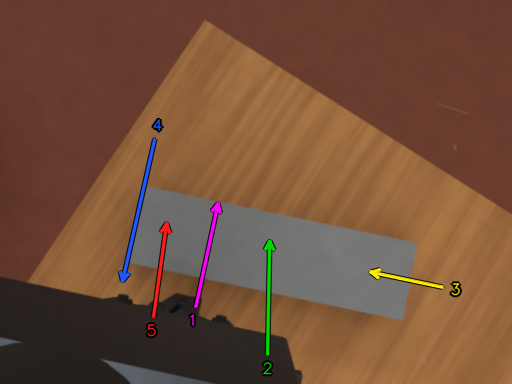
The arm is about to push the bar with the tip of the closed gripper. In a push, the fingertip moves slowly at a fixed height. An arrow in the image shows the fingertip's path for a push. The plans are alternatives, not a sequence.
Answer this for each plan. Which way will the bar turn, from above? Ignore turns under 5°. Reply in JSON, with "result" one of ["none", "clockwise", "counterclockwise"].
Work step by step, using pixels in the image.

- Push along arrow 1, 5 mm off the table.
Center of mass: (270, 251)
Path: (195, 306) to (217, 203)
Looking along the push, its line passes 34 mm left of the center of mass.
Pushing on the left turns it clockwise.
Answer: {"result": "clockwise"}

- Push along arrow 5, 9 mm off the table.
Center of mass: (270, 251)
Path: (153, 316) to (166, 223)
Looking along the push, its line passes 59 mm left of the center of mass.
Pushing on the left turns it clockwise.
Answer: {"result": "clockwise"}
